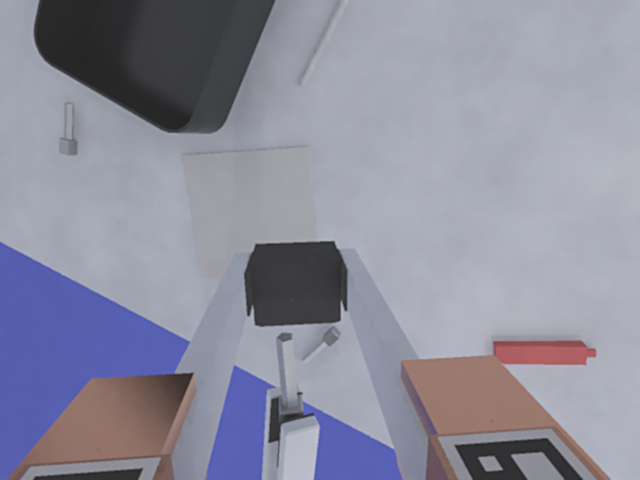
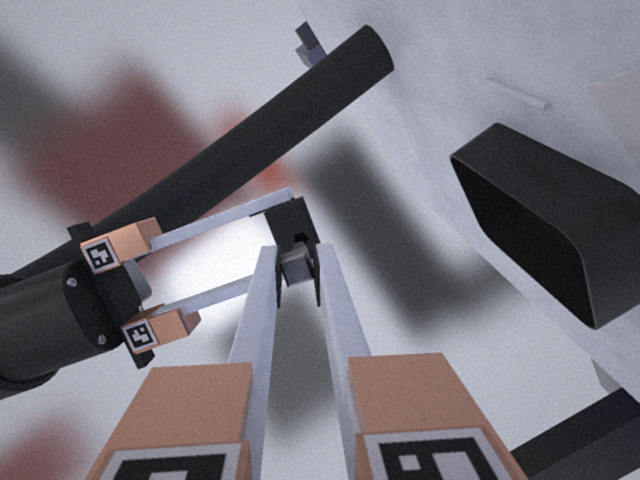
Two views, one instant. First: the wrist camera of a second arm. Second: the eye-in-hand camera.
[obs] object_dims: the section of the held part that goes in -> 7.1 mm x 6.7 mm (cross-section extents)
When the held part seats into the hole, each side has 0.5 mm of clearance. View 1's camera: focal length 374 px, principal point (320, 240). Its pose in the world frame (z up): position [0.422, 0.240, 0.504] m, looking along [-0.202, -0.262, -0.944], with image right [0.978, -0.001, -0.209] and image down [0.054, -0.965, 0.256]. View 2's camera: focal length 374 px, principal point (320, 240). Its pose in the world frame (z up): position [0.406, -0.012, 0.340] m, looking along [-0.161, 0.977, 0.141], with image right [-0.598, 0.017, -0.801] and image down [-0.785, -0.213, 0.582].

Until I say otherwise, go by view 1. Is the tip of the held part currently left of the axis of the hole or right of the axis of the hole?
Left
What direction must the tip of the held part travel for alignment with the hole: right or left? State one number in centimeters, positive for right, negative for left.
0.19
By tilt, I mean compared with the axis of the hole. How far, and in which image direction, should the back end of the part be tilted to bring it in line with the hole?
2° to the left
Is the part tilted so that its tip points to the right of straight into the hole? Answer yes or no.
no
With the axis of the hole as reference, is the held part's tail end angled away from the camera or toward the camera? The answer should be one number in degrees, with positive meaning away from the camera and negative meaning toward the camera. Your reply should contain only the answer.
0
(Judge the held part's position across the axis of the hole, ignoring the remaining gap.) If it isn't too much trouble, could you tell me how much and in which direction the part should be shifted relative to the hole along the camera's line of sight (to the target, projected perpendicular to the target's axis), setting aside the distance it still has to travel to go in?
0.8 mm away from the camera
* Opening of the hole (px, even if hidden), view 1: (288, 310)
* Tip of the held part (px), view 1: (284, 336)
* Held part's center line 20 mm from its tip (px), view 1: (288, 377)
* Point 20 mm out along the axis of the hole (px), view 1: (290, 353)
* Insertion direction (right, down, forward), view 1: [-0.01, -0.95, -0.32]
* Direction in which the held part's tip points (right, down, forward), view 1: [-0.05, -0.94, -0.33]
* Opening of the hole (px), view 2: (300, 239)
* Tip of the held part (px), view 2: (300, 248)
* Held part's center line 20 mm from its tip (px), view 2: (298, 255)
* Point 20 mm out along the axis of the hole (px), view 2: (300, 247)
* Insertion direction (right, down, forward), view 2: [-0.03, -0.18, 0.98]
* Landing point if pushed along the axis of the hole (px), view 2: (300, 243)
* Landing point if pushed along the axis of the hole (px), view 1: (283, 311)
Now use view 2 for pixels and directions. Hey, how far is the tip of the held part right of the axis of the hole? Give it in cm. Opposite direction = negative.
-0.02
